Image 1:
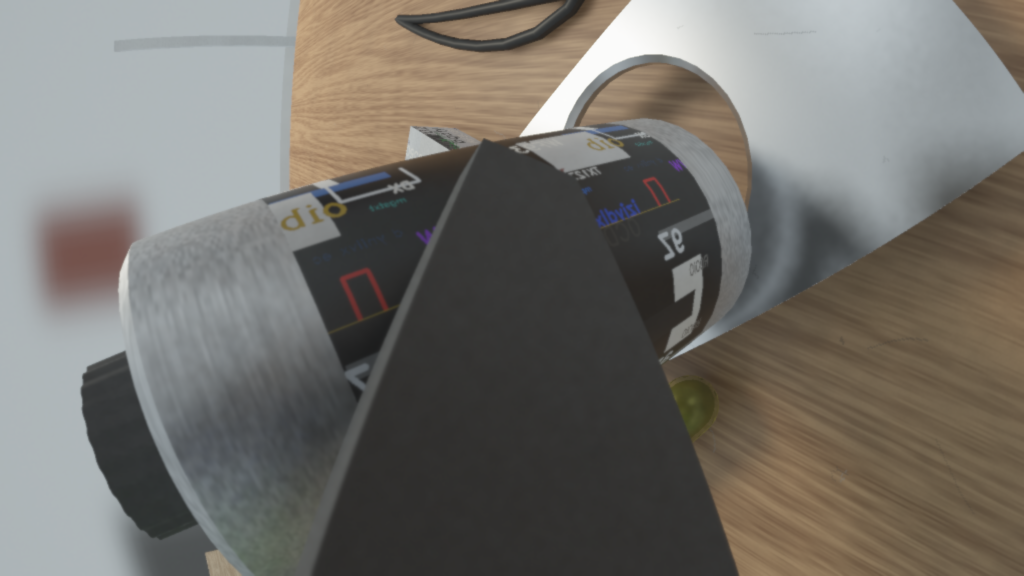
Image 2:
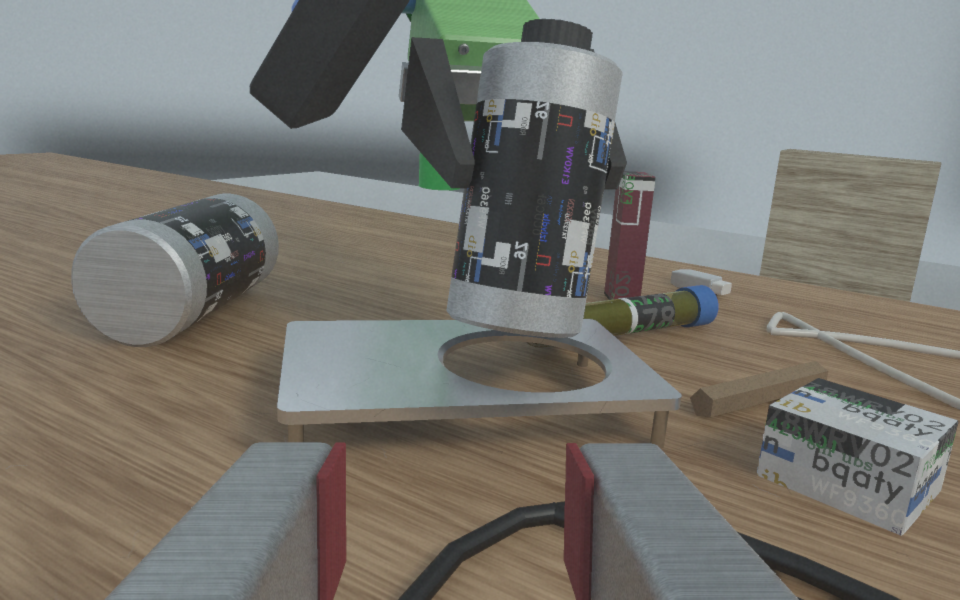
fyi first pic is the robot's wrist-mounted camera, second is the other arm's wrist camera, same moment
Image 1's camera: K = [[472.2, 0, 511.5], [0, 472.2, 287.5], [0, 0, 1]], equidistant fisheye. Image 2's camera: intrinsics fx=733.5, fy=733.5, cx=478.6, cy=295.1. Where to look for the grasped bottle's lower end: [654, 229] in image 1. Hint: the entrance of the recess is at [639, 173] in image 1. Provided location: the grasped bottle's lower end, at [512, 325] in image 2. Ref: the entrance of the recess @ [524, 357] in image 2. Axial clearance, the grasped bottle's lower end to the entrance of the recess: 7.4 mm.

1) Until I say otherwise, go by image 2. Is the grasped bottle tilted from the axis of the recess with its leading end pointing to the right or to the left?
Left

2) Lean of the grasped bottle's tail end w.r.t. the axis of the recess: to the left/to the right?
Right

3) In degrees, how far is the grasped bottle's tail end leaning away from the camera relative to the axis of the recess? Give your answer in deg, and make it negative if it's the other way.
11

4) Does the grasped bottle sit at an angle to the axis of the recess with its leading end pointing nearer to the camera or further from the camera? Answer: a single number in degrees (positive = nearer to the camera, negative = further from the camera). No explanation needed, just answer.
11

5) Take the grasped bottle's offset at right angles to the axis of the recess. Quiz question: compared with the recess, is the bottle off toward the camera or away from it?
Away from it
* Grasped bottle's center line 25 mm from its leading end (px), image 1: [586, 258]
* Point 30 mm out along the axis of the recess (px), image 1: [558, 169]
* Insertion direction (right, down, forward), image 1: [0.79, -0.13, 0.60]
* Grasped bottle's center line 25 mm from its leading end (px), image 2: [522, 263]
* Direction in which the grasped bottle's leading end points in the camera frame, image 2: [-0.15, 0.99, 0.08]
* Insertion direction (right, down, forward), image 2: [-0.06, 0.96, 0.27]
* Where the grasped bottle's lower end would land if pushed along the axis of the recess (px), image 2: [511, 342]
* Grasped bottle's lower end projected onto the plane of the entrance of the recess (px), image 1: [670, 228]

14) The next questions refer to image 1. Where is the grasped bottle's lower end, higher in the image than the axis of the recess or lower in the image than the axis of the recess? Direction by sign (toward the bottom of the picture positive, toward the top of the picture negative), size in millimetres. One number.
14.3

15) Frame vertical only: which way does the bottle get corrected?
Toward the top
